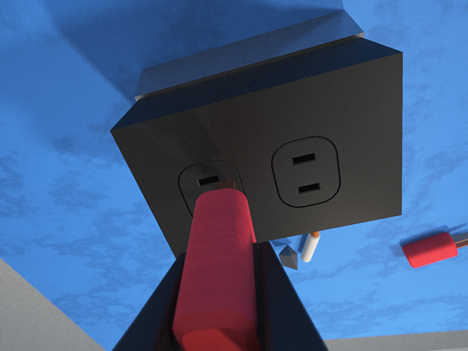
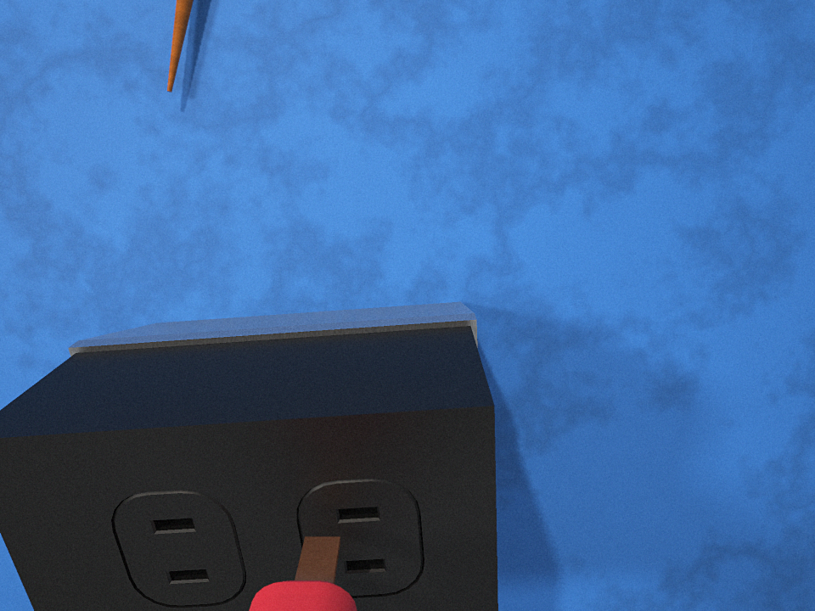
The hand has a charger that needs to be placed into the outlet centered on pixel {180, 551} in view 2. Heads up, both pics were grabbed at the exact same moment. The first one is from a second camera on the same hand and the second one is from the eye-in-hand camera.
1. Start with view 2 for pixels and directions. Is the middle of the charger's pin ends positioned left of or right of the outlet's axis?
Right
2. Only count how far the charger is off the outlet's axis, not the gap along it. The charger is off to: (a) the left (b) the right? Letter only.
b
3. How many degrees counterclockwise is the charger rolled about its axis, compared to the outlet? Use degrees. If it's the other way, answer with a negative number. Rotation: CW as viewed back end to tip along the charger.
-4
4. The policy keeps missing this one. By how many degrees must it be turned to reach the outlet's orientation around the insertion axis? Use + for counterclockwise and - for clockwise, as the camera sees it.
4°
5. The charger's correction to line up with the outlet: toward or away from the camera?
Away
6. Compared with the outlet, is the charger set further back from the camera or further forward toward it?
Further forward
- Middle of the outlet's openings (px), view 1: [306, 174]
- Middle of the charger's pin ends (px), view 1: [229, 196]
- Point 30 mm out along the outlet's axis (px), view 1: [327, 230]
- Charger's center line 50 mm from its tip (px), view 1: [225, 330]
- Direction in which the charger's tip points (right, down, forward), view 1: [0.01, -0.52, 0.85]
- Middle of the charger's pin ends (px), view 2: [324, 565]
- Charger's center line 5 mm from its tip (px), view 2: [320, 588]
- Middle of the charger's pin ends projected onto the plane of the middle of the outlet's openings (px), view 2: [328, 546]
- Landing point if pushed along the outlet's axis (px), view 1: [229, 189]
